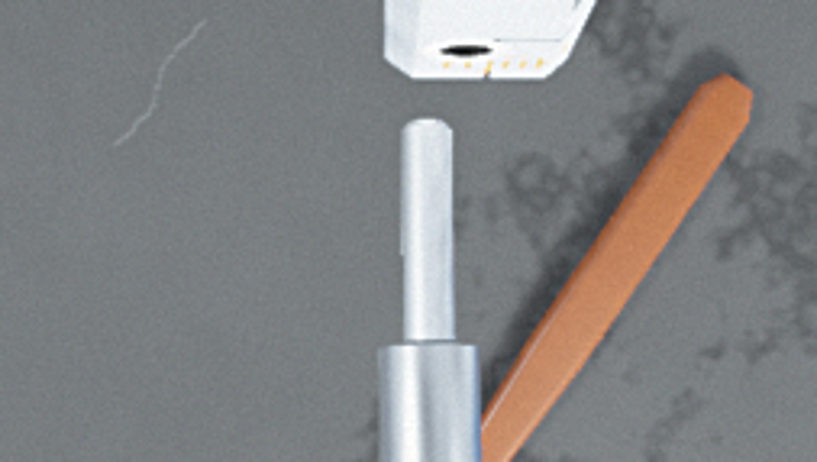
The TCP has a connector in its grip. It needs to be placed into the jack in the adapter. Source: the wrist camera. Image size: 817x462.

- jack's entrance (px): (466, 50)
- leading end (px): (426, 123)
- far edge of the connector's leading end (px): (427, 127)
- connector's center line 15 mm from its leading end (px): (428, 310)
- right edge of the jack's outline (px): (494, 50)
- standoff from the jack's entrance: 5.9 mm
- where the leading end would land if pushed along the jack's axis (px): (426, 52)
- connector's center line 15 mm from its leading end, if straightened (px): (428, 310)

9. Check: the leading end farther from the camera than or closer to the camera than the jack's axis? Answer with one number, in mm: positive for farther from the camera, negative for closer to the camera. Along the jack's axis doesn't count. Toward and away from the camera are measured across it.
0.3

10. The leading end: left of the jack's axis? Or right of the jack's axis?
left

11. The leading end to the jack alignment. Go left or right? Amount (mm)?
3.2 mm right
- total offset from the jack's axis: 3.2 mm
